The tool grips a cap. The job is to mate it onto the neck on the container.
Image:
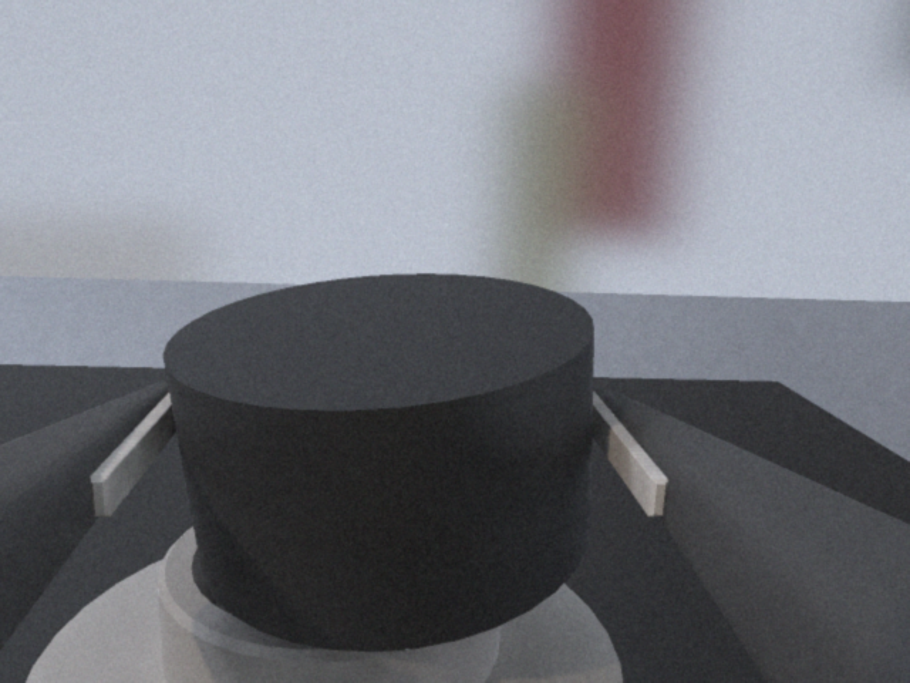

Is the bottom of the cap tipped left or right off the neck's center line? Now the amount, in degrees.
5 degrees right
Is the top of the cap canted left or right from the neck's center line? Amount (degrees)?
5 degrees left
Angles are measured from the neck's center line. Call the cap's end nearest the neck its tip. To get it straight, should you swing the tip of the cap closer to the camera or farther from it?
closer
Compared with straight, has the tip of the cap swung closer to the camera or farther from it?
farther
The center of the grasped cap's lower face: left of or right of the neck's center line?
right
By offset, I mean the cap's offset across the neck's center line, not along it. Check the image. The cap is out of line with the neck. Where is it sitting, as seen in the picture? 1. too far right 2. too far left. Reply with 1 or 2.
1
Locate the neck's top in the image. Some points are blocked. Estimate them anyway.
[336, 550]
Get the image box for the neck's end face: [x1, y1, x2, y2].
[165, 484, 497, 648]
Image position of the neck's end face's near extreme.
[327, 649]
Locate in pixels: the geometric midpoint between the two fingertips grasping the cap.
[389, 397]
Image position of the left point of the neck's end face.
[170, 552]
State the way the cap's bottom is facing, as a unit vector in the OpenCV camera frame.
[0.04, 0.94, 0.33]
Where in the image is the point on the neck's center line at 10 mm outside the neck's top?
[336, 484]
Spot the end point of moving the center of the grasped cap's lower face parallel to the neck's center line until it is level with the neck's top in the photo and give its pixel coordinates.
[396, 552]
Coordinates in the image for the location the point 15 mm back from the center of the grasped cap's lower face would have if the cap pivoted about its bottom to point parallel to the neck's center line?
[399, 417]
